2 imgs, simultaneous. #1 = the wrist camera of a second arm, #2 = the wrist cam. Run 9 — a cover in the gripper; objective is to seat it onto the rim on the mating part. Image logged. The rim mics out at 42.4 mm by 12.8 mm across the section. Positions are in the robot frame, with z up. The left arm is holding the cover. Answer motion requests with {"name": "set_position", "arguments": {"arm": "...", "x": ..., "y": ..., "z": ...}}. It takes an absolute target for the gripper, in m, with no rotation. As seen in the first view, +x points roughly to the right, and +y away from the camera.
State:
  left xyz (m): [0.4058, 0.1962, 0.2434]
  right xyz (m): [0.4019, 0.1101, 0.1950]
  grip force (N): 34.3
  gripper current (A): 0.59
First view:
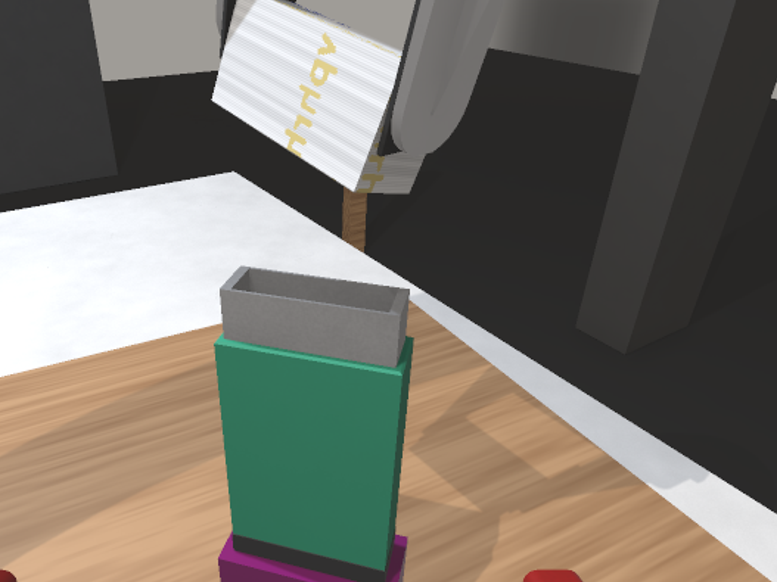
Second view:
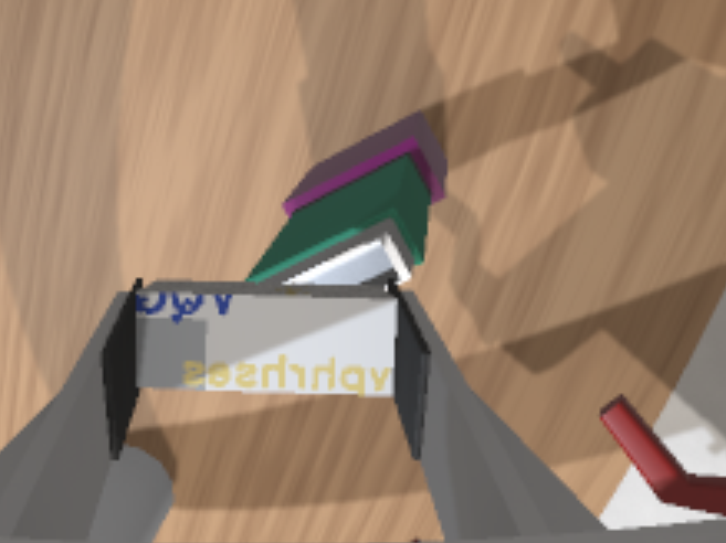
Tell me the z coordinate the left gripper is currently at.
0.2434 m
